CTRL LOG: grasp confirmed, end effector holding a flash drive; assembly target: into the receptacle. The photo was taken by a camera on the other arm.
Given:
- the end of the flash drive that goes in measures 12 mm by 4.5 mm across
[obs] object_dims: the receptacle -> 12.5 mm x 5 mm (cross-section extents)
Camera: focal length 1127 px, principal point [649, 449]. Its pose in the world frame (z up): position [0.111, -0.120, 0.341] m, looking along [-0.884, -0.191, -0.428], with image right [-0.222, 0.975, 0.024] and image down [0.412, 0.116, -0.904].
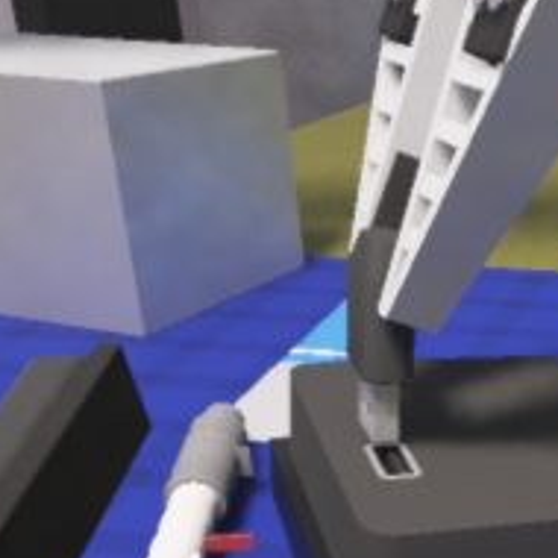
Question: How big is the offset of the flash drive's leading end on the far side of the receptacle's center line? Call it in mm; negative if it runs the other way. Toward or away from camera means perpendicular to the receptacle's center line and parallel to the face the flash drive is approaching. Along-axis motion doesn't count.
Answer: 9

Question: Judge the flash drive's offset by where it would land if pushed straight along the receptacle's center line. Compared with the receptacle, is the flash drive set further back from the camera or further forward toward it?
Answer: Further back

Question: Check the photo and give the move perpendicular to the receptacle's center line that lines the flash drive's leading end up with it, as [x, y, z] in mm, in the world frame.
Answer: [7.5, 6.1, 0.0]

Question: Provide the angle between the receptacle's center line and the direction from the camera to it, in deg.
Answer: 65.7°

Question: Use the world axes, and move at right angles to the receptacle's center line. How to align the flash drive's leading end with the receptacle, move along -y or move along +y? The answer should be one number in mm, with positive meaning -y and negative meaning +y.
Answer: -6

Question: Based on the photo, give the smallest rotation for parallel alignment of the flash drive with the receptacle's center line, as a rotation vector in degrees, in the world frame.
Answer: [-1, 2, 0]

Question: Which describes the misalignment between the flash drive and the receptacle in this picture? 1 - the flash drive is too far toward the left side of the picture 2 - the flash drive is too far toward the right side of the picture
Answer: 1

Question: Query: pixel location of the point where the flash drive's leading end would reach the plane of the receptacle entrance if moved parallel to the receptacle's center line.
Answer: [378, 438]

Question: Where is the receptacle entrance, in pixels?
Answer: [392, 460]

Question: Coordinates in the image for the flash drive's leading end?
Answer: [378, 431]

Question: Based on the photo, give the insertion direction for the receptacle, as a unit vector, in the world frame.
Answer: [0.06, -0.08, -0.99]

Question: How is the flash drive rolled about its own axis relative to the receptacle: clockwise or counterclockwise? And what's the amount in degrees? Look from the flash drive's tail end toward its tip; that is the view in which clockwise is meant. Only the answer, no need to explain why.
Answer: 0.0°

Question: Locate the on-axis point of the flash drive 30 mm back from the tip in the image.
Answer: [381, 269]

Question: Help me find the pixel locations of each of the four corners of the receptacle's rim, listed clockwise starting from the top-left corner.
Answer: [370, 447], [398, 445], [415, 474], [386, 476]

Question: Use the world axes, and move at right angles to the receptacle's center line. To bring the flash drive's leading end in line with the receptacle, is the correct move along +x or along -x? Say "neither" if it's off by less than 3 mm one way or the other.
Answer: +x

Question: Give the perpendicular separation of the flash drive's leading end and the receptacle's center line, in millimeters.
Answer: 10 mm
